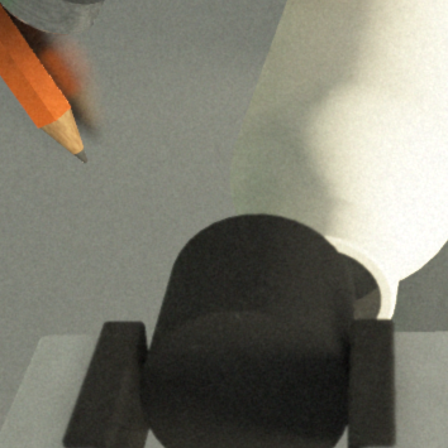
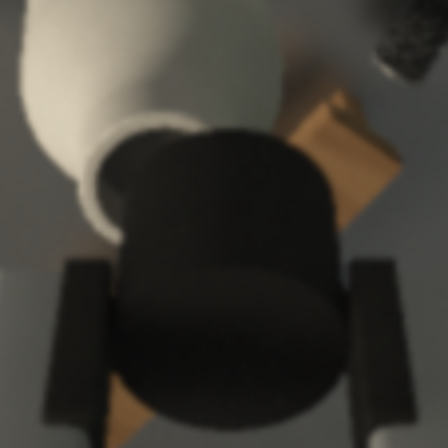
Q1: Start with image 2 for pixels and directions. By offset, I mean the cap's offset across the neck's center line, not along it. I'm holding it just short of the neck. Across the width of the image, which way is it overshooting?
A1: To the right.

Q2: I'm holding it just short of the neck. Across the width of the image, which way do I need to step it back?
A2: To the left.

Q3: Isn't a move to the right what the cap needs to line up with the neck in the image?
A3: No

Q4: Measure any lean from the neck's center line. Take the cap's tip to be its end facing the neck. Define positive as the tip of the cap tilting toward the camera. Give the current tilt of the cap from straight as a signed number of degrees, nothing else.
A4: 6.3

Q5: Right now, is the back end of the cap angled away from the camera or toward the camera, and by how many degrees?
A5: Away from the camera, 6.3 degrees

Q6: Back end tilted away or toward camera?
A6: away

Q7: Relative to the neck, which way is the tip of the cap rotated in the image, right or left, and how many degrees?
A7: Right, 6.3 degrees

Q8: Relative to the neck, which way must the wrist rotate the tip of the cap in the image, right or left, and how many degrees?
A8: Left, 6.3 degrees

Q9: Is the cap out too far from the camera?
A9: Yes

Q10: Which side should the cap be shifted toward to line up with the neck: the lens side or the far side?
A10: the lens side

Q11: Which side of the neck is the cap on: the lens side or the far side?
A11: the far side
